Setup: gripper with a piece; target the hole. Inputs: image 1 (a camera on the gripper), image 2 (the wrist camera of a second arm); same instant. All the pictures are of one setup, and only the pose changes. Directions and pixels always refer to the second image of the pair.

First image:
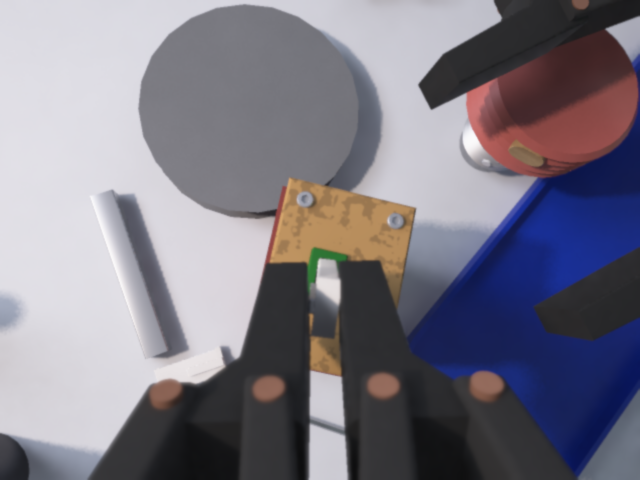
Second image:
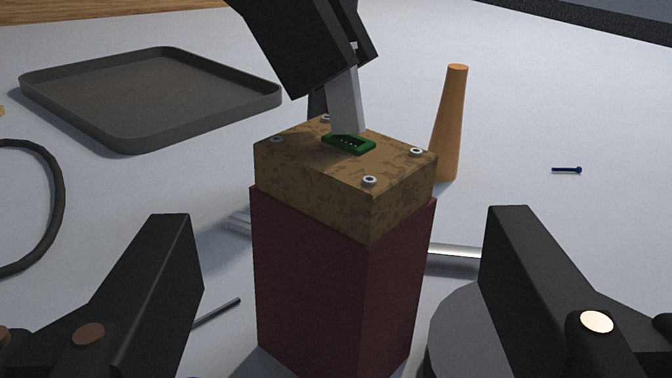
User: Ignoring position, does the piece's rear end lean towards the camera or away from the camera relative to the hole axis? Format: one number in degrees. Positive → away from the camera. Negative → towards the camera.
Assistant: 13

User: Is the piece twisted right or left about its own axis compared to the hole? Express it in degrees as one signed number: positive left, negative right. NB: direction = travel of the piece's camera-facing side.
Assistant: -6

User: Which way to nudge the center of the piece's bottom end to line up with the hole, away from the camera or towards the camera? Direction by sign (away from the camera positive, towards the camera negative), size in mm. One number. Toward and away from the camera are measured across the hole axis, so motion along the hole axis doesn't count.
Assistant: 0
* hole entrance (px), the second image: (348,139)
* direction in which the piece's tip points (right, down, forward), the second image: [0.15, 0.94, 0.30]

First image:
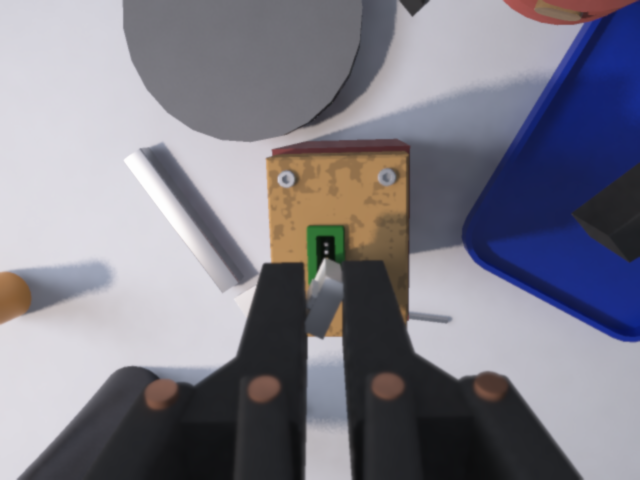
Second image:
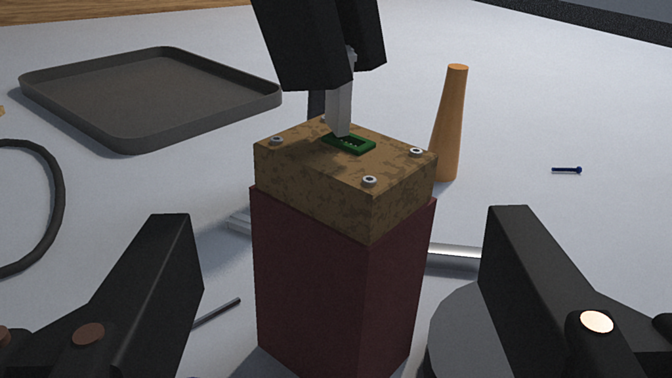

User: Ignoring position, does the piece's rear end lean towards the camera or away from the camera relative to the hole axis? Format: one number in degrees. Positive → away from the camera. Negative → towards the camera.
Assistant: -7

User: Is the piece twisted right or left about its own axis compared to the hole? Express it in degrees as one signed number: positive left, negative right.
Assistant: 26

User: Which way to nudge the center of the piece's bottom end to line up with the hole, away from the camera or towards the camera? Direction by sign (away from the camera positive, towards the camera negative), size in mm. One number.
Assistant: -4
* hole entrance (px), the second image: (348,139)
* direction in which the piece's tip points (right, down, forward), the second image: [-0.04, 0.78, 0.62]

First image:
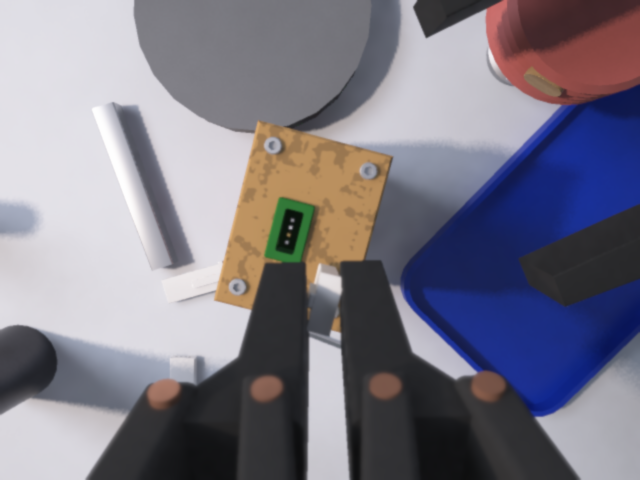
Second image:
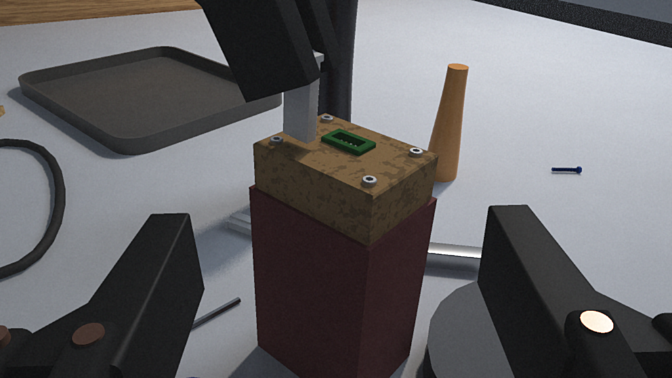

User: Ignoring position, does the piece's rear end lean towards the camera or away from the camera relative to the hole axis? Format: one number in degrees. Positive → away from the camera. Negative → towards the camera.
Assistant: -1

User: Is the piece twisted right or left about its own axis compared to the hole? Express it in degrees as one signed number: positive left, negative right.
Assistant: 0

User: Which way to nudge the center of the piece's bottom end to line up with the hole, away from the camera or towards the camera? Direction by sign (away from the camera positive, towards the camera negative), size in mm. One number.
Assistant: 2
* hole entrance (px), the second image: (348,139)
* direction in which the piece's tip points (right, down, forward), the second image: [-0.08, 0.84, 0.54]

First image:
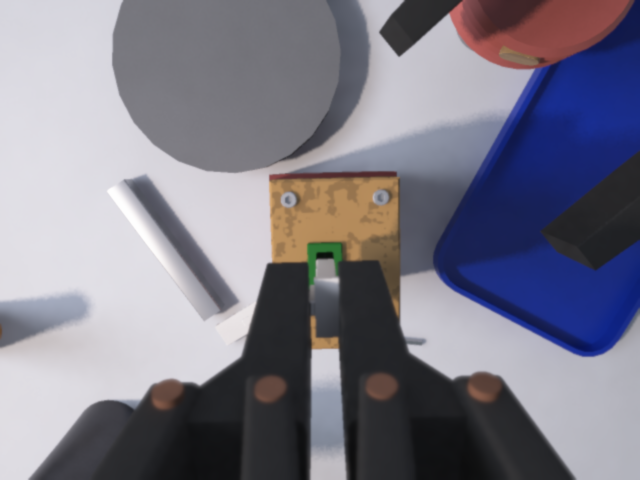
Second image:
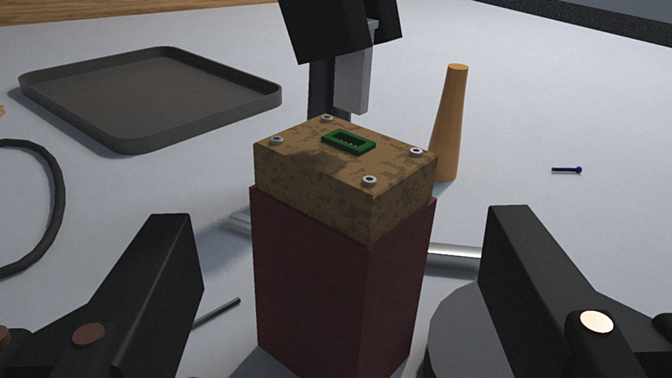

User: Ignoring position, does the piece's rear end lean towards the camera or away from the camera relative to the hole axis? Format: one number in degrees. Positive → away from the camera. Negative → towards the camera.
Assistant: 0

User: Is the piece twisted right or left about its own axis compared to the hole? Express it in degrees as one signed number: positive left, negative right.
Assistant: 0

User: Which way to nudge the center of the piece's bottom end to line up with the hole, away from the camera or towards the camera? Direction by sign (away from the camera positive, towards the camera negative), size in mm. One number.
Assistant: 0
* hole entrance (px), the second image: (348,139)
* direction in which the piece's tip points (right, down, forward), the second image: [-0.04, 0.85, 0.52]

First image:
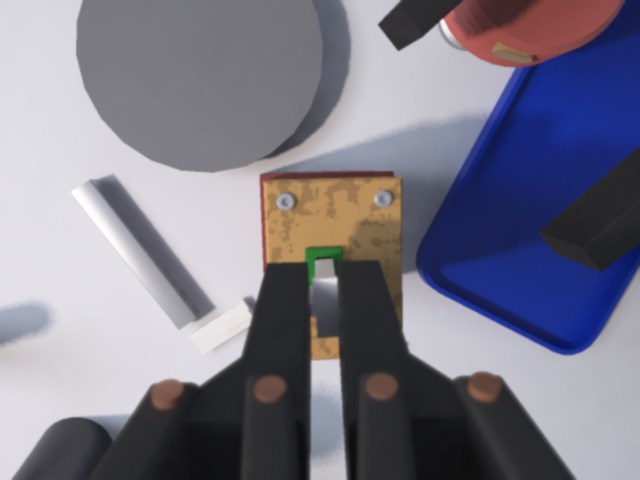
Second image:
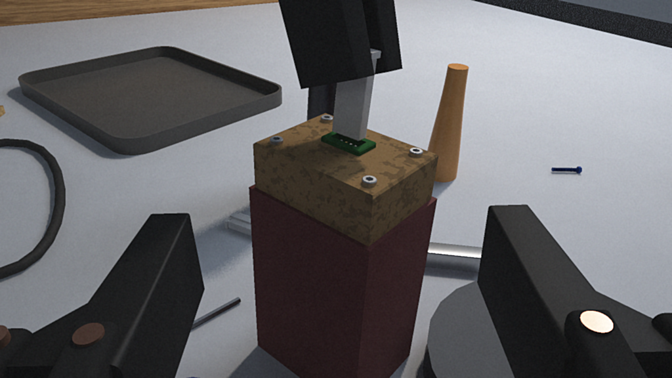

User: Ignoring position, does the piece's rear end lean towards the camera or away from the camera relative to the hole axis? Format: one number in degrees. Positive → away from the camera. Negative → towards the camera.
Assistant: 4

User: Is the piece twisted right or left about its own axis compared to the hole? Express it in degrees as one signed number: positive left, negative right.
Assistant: -3

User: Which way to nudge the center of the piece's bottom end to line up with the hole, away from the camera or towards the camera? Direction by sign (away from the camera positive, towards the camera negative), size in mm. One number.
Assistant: 0
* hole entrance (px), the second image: (348,139)
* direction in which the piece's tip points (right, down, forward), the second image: [-0.10, 0.88, 0.46]

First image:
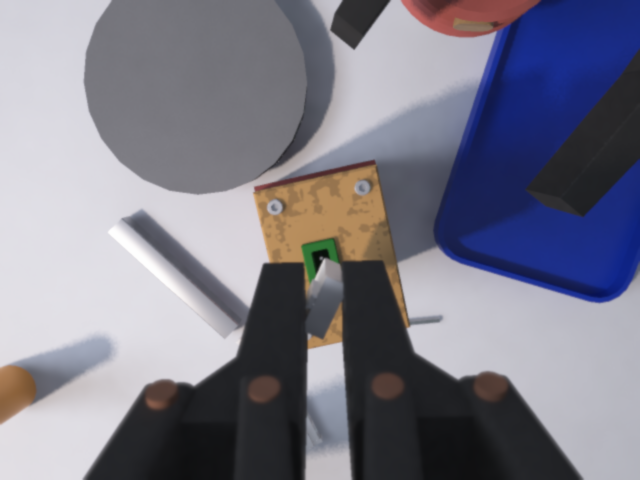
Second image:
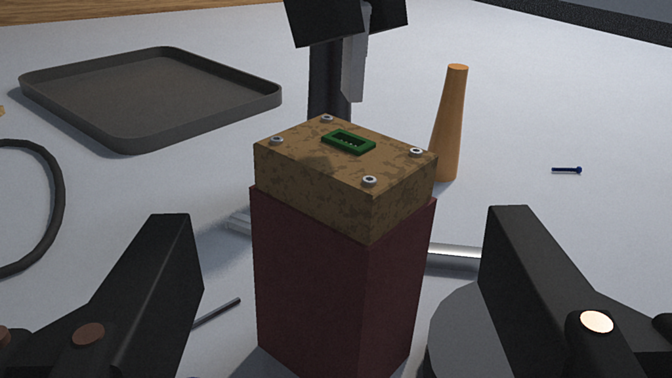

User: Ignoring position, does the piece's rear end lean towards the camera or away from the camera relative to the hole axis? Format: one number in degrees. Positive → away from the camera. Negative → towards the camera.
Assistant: 0

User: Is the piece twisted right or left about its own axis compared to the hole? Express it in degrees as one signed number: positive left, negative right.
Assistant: 37

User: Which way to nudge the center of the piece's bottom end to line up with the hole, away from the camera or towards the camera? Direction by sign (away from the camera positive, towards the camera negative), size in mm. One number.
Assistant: 0
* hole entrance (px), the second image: (348,139)
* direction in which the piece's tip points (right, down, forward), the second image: [-0.04, 0.85, 0.52]
